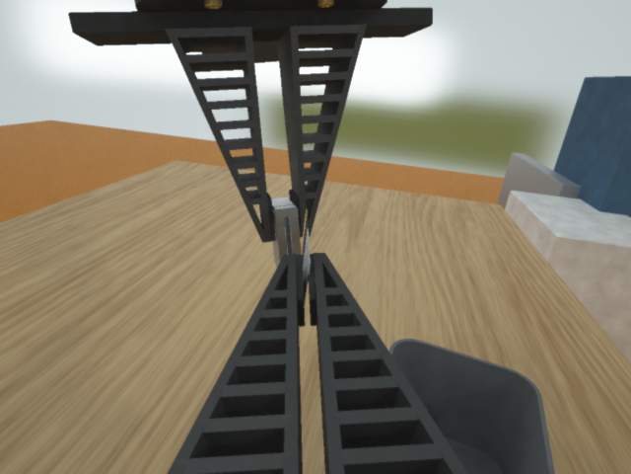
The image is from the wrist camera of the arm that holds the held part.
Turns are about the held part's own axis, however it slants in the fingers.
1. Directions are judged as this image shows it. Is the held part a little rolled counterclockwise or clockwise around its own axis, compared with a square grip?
clockwise
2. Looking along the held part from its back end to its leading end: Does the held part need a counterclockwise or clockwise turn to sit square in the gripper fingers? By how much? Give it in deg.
7 deg counterclockwise
